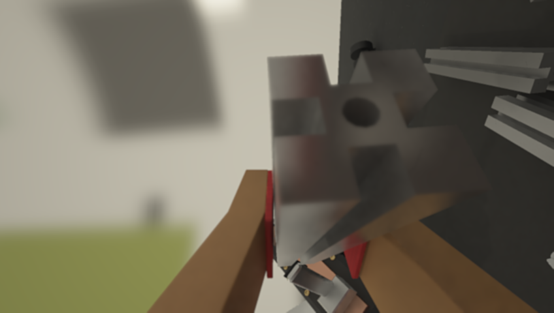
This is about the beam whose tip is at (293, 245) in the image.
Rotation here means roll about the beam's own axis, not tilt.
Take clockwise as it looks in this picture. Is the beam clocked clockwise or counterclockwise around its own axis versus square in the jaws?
counterclockwise
